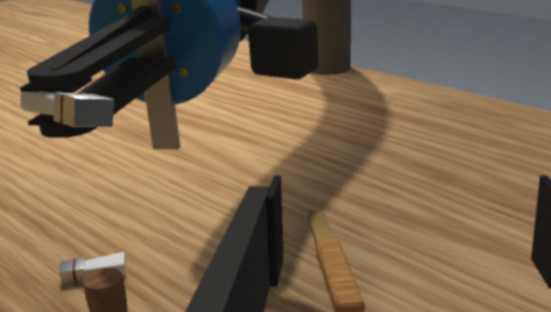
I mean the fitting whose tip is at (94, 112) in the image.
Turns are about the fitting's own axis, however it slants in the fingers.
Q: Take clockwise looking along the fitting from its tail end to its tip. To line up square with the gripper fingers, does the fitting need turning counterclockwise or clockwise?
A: Clockwise
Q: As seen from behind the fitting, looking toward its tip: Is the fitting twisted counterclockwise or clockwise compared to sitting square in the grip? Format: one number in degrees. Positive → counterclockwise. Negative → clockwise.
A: +16
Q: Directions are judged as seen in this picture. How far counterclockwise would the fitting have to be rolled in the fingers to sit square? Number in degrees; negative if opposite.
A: +16
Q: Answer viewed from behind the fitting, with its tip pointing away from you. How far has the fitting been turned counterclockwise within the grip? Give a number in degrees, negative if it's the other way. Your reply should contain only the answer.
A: +16
